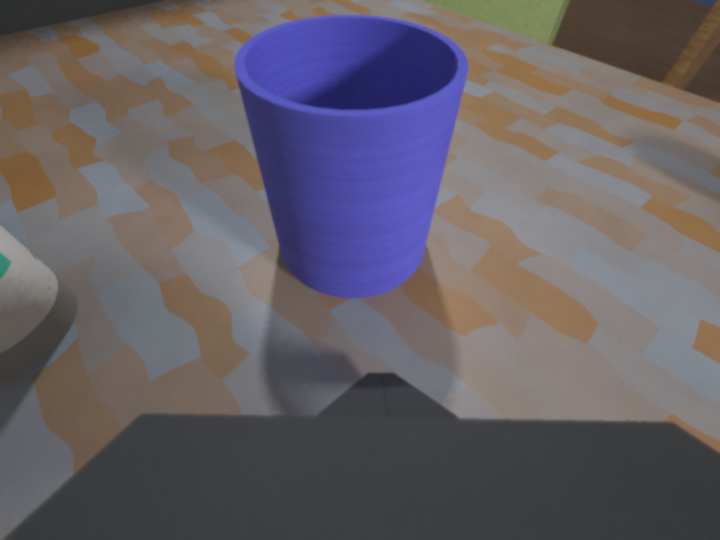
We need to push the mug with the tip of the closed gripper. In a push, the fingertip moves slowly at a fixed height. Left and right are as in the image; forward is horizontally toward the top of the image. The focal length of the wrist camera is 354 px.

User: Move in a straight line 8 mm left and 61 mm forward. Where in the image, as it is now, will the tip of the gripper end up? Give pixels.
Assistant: (361, 265)

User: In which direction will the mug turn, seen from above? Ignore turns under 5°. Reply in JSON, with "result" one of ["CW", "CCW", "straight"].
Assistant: {"result": "straight"}

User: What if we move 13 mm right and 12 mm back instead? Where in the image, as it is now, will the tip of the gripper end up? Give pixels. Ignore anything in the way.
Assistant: (414, 412)

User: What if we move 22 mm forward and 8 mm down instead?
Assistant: (377, 341)

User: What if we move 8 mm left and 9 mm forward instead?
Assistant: (361, 361)
